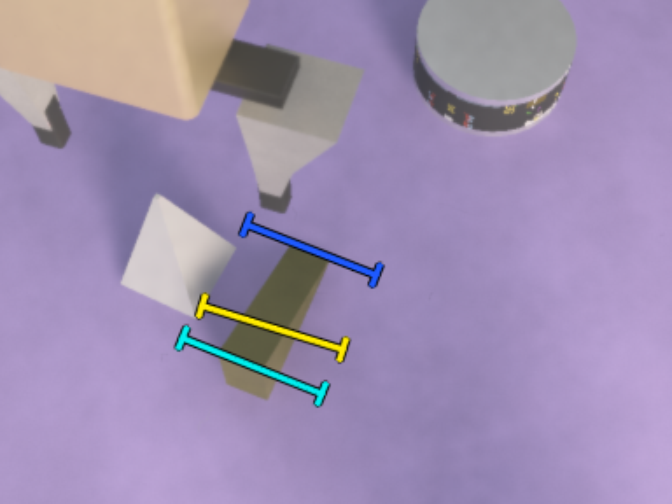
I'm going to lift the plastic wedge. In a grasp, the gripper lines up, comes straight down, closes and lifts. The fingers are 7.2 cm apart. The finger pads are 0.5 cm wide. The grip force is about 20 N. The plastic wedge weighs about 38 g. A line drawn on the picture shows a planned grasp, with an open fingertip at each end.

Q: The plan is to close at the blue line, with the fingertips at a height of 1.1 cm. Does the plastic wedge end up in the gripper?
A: No
